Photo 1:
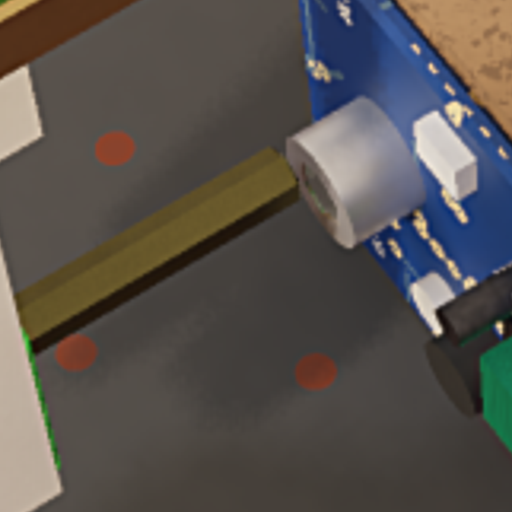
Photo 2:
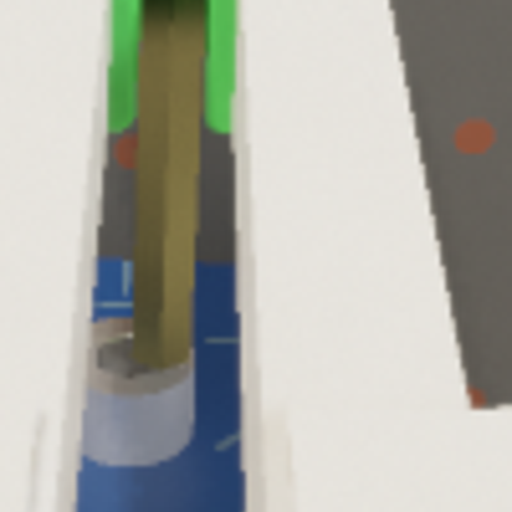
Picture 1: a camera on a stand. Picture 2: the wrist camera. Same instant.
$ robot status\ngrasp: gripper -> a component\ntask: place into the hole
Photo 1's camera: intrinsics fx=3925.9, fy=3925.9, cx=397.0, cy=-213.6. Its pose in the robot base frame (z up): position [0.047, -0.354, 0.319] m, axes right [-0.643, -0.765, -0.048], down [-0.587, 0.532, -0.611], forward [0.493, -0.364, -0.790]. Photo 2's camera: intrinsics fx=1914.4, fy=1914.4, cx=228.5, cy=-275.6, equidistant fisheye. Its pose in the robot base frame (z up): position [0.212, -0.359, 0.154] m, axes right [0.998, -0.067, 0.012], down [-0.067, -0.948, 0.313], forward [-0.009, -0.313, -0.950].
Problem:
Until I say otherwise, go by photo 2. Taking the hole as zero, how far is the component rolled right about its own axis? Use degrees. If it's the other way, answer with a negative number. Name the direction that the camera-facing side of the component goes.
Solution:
0

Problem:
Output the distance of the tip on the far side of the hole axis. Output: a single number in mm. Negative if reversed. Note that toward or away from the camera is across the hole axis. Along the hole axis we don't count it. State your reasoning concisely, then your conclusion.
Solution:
Photo 2: tip at (161, 353), hole at (128, 355)
Photo 1: tip at (287, 171), hole at (319, 193)
Let g be the gap along the axis, d the offset away from photo 2's camera, and s the offset to the right in photo 2
s ≈ 2.6 mm
In photo 2 it looks 0.2 mm out along the axis: 0.8 g + 0.6 d - 0.01 s = 0.2
In photo 1 it looks 1.4 mm out along the axis: 0.97 g + 0.21 d + 0.12 s = 1.4
Solving: g = 1.5 mm, d = -1.6 mm
Answer: -1.6
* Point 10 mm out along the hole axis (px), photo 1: (222, 251)
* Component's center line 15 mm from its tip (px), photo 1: (140, 257)
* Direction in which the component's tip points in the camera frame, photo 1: [0.83, -0.46, 0.31]
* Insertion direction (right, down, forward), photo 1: [0.83, -0.47, 0.31]
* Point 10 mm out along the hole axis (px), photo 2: (130, 255)
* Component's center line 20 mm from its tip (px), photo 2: (168, 143)
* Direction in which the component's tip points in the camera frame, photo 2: [-0.04, 0.95, 0.32]
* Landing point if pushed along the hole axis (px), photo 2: (160, 368)
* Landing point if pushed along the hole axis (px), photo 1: (302, 162)
